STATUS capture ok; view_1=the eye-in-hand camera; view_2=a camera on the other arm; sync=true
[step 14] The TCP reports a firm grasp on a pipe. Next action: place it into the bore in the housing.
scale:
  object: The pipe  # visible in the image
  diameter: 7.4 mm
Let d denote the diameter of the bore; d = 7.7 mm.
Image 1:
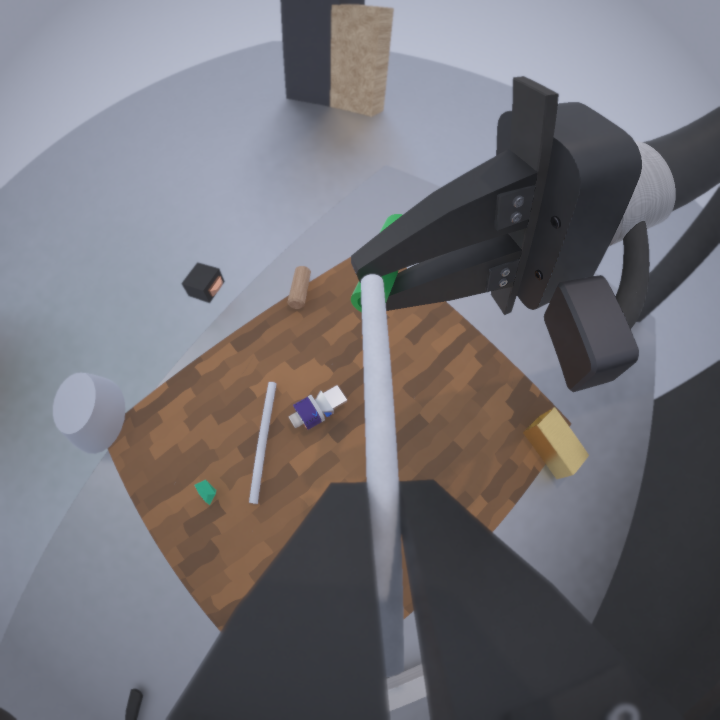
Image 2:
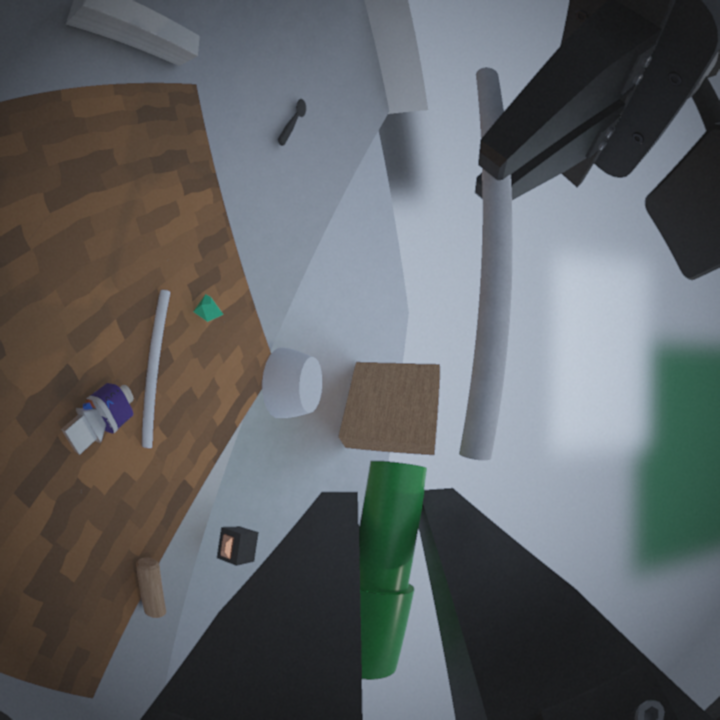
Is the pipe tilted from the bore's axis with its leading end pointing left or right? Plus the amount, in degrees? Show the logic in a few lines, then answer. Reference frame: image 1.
Leading end at (372, 282)
50 mm back along its center line: (380, 428)
If it were straight, that would be at (309, 419)
The difference has a component of 66.1 px right
At about 3.93 px/mm, that's 66.1 / 3.93 = 16.8 mm
Its rear end leans asin(16.8 / 50) = 20° that way, so its leading end points left
Answer: left, 20 deg

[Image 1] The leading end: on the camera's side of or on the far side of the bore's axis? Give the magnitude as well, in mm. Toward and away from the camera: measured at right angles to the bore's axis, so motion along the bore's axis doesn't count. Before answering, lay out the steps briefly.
Image 1: leading end at (372, 282), bore at (366, 304)
Image 2: leading end at (474, 456), bore at (398, 465)
Let g be the gap along the axis, d the offset away from image 1's camera, and s the offset to the right in image 1
s ≈ -1.4 mm
In image 1 it looks -7.3 mm out along the axis: 0.81 g + 0.59 d = -7.3
In image 2 it looks 16.5 mm across the axis (right is positive): -0.95 d - 0.31 s = 16.5
Solving: g = 3.3 mm, d = -16.9 mm
Answer: camera's side, 16.9 mm

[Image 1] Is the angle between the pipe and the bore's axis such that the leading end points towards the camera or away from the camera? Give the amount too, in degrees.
away, 8 deg

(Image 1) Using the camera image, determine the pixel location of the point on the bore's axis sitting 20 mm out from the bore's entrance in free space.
(347, 346)

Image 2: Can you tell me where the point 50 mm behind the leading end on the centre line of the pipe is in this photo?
(497, 236)

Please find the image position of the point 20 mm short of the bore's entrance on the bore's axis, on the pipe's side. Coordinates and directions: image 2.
(409, 383)

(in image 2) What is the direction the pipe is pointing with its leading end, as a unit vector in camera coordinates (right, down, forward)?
[-0.14, 0.99, -0.05]

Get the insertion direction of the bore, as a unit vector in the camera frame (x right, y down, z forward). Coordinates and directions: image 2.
[-0.17, 0.90, -0.41]

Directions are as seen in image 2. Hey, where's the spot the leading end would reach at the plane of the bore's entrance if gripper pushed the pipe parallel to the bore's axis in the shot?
(473, 470)

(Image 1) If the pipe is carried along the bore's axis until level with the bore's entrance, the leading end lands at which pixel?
(375, 275)

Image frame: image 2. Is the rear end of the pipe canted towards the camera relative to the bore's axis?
yes

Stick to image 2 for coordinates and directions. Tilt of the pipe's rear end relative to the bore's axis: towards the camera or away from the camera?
towards

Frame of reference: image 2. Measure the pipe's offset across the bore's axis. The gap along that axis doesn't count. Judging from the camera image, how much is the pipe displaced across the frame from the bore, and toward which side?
16.8 mm toward the right

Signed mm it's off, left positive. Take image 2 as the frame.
-16.8 mm
